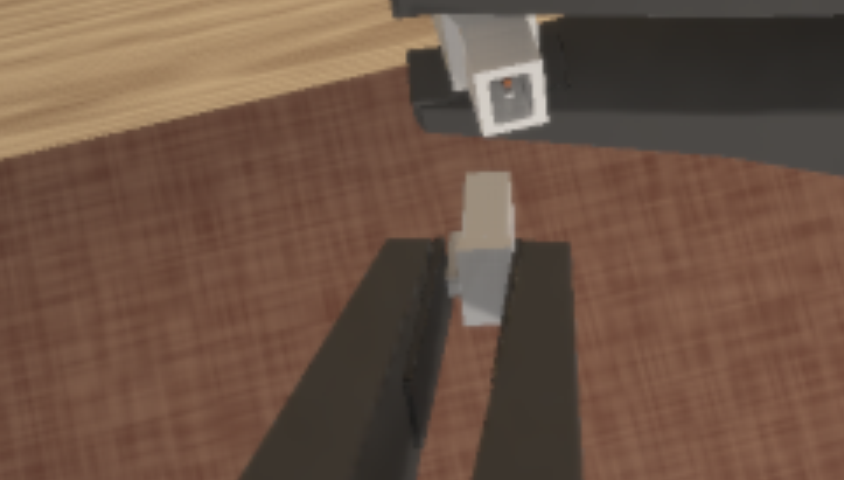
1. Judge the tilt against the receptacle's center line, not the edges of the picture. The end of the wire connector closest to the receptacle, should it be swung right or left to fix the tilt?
It should be swung left.
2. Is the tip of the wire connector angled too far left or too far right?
Too far right
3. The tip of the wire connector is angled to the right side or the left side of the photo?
It is angled to the right side.
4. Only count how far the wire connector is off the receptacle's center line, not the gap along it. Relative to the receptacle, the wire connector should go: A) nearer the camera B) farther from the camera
B
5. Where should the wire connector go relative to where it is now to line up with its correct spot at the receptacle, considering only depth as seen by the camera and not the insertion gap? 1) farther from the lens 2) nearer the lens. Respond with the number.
1
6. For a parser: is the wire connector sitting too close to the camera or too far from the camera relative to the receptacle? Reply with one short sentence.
It is too close to the camera.
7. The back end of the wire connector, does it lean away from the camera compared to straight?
No
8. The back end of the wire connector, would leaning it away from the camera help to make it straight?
Yes
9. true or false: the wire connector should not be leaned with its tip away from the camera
true
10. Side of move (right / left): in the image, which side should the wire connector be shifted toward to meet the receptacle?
Right
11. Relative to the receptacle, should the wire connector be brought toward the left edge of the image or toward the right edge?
It should be brought toward the right edge.
